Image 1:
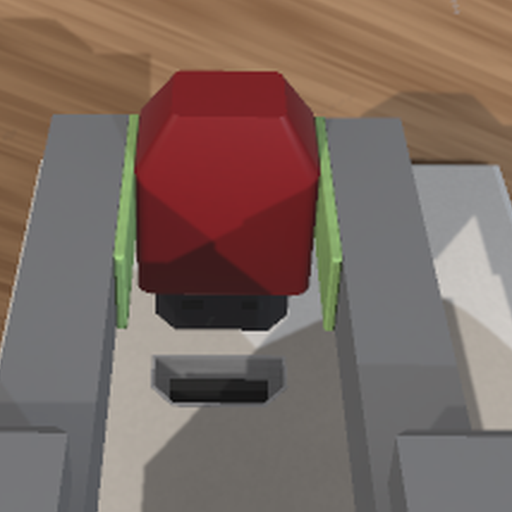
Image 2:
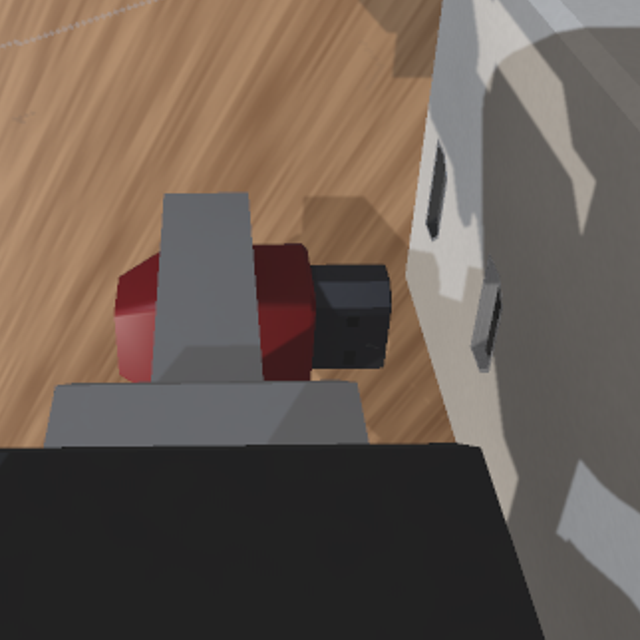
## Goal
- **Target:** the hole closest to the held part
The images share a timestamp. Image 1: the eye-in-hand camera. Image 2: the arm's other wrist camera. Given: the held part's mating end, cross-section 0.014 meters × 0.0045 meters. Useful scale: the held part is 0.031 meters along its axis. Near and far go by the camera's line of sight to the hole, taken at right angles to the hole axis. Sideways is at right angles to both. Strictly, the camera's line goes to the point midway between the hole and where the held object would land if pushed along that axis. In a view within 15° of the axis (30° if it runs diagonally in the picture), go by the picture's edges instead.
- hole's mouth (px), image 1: [219, 380]
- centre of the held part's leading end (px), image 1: [221, 312]
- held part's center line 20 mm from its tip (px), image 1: [226, 179]
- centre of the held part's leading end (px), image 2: [384, 323]
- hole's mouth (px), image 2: [487, 320]
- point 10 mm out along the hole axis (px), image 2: [402, 321]
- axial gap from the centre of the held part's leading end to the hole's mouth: 12.2 mm
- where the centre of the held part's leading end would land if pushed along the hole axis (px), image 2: [487, 321]
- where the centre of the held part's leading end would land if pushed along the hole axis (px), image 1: [219, 382]

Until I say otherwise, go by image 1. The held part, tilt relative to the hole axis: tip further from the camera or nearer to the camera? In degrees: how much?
0°

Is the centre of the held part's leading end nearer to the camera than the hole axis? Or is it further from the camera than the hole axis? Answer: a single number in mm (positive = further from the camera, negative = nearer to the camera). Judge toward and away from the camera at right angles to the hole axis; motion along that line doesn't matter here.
-0.2

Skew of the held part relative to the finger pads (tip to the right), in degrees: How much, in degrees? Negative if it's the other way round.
0

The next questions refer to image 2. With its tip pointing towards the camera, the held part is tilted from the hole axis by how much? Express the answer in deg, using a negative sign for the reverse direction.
0
